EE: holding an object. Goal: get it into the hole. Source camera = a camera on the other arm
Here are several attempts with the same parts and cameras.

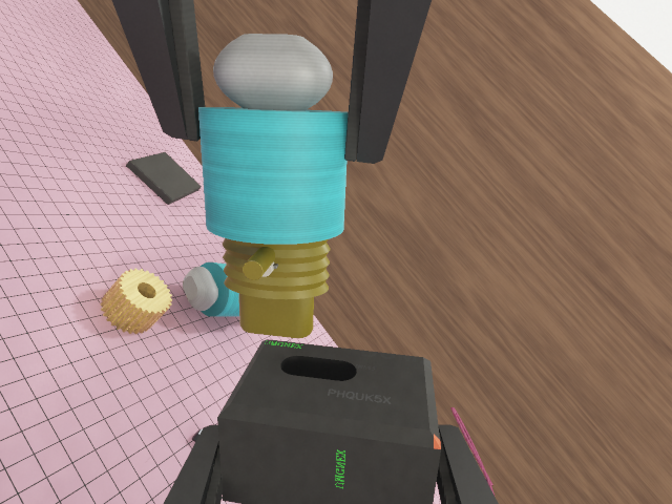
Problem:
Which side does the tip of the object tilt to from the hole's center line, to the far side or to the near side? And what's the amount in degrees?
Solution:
0°
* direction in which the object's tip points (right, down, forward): [-0.03, 0.95, 0.33]
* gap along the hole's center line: 12.6 mm

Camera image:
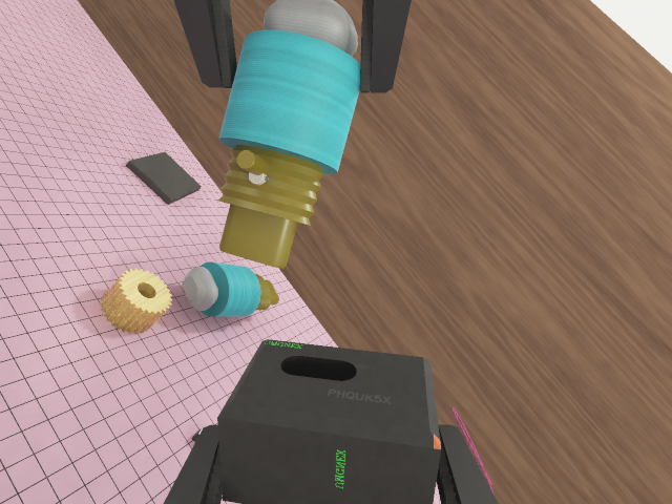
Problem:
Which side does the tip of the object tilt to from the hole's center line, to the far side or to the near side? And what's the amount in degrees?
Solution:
16° to the near side
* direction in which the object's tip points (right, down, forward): [-0.26, 0.97, 0.03]
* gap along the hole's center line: 27.3 mm

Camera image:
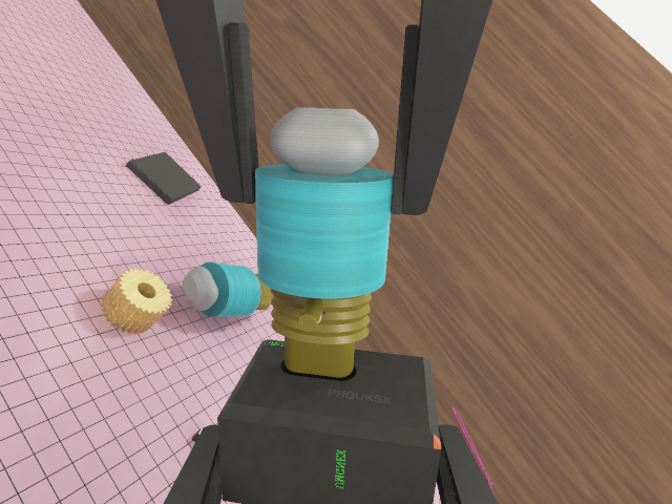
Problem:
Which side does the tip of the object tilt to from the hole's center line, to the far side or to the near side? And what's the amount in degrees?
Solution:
0°
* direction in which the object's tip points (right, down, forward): [-0.03, 0.95, 0.33]
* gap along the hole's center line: 0.1 mm

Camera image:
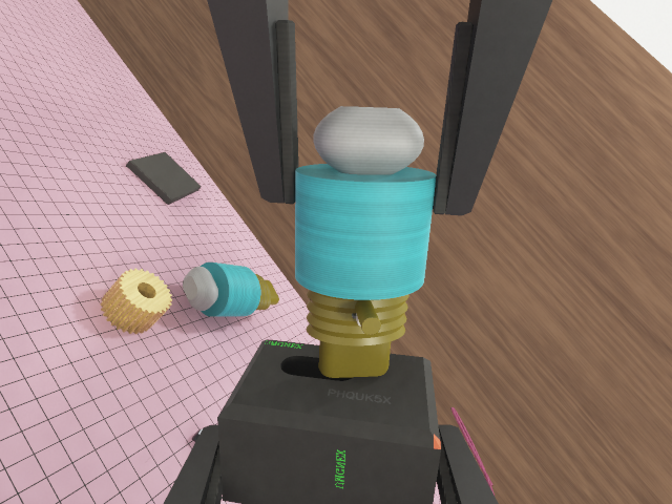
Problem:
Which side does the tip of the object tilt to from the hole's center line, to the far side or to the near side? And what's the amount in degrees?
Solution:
0°
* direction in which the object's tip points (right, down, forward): [-0.03, 0.95, 0.33]
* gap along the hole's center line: 0.7 mm

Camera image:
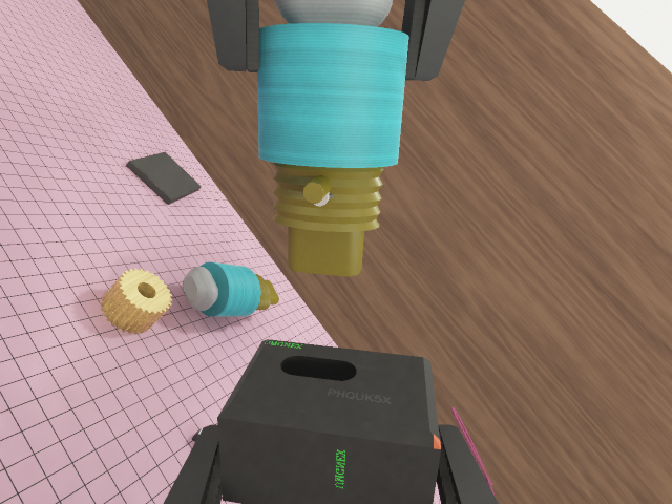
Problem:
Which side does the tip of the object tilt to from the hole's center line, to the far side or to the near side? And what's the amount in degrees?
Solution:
0°
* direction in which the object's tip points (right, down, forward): [-0.04, 0.95, 0.32]
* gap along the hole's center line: 26.8 mm

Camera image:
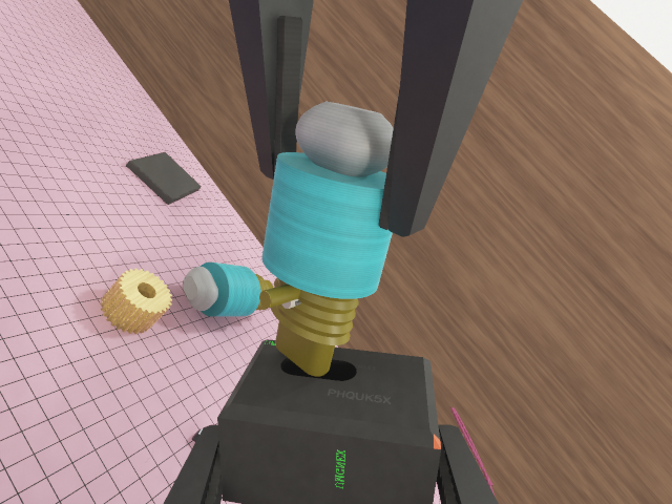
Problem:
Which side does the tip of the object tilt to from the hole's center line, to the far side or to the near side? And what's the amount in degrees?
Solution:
2° to the far side
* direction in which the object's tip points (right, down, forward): [-0.20, 0.92, 0.35]
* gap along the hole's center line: 1.4 mm

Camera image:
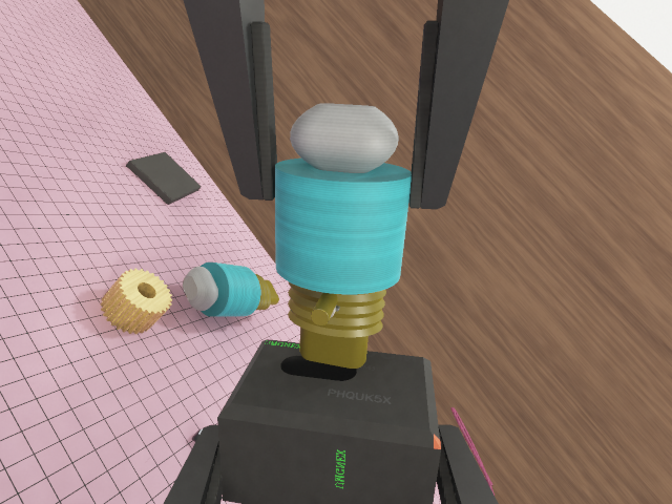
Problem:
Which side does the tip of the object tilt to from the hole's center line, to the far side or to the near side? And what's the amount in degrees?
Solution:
3° to the far side
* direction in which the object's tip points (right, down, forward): [-0.04, 0.93, 0.37]
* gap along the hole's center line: 1.0 mm

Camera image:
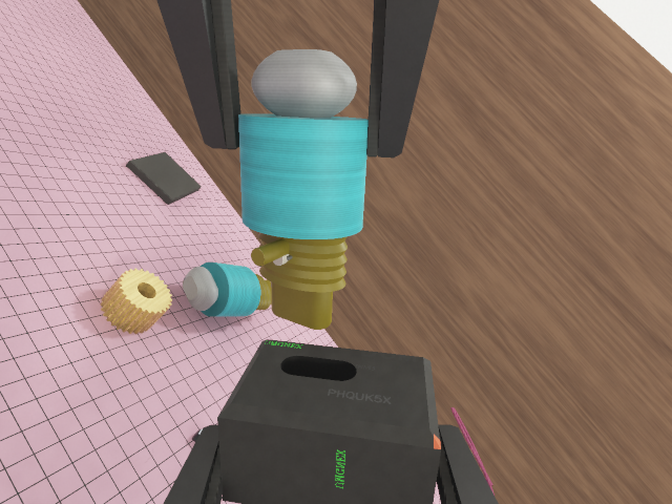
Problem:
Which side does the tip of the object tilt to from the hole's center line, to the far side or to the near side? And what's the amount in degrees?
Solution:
0°
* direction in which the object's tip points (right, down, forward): [-0.03, 0.95, 0.33]
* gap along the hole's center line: 11.2 mm
